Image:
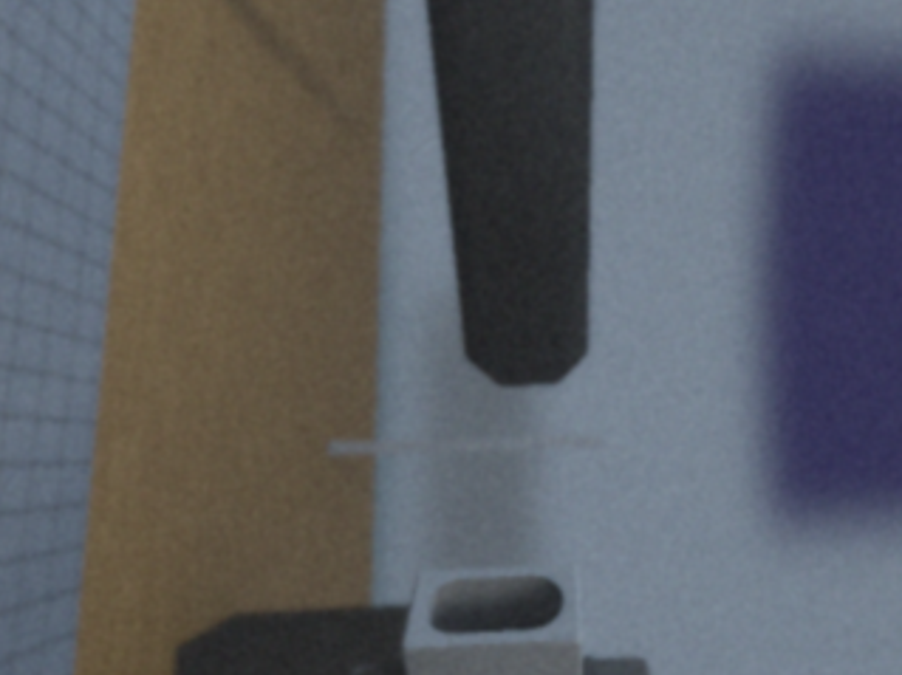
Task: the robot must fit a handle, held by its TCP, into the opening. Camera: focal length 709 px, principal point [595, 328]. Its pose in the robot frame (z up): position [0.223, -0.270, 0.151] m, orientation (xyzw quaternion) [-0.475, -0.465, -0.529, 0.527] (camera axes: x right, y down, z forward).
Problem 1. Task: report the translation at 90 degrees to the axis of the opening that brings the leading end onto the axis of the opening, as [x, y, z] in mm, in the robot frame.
[4.6, -8.9, -5.4]

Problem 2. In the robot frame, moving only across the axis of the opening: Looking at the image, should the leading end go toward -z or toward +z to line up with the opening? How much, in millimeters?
-z, 5.4 mm

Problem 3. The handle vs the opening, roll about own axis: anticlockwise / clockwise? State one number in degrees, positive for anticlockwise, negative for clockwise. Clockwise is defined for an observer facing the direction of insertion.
0

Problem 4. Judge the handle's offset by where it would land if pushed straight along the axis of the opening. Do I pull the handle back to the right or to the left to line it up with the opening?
left

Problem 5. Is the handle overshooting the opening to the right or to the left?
right

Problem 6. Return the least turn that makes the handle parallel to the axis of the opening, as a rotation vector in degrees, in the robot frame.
[1, 0, -9]

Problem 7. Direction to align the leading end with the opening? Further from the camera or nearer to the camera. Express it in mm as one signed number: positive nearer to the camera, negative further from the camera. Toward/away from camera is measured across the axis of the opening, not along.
9.8

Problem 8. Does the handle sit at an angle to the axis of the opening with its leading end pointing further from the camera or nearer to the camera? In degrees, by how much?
further, 9°

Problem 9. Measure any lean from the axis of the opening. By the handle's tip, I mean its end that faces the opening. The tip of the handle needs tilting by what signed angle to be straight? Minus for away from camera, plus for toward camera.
+9°
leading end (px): [528, 376]
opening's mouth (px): [494, 603]
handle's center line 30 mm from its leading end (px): [516, 127]
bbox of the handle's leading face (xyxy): [491, 366, 564, 386]
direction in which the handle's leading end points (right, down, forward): [-0.02, 0.82, 0.58]
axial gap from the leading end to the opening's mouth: 25.6 mm
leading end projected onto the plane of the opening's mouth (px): [536, 541]
